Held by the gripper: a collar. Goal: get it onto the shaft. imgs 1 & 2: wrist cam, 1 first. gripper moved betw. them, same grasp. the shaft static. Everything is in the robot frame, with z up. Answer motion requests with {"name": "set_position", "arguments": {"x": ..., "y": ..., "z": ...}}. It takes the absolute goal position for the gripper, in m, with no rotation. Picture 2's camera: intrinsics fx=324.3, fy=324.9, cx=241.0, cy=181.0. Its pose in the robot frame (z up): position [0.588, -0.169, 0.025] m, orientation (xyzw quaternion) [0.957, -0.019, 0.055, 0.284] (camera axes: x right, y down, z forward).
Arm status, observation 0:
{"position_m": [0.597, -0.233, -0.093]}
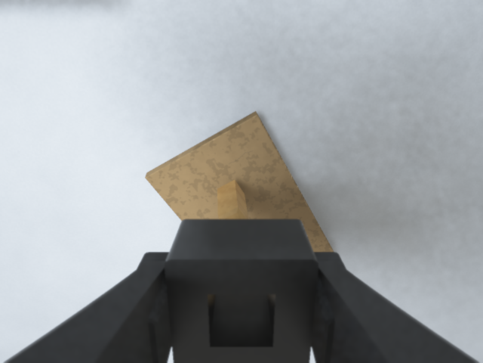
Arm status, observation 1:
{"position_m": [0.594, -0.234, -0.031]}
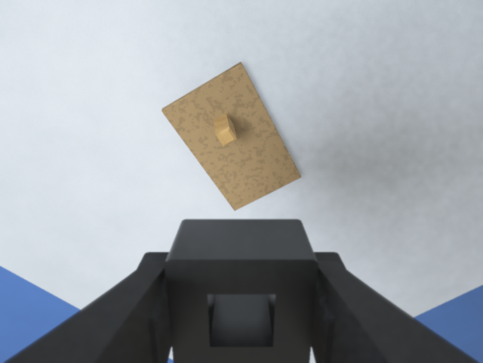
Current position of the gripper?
[0.594, -0.234, -0.031]

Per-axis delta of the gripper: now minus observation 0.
[-0.003, -0.001, 0.062]

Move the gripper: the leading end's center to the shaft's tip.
{"name": "set_position", "arguments": {"x": 0.597, "y": -0.239, "z": -0.122}}

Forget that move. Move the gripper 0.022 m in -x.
{"name": "set_position", "arguments": {"x": 0.572, "y": -0.234, "z": -0.031}}
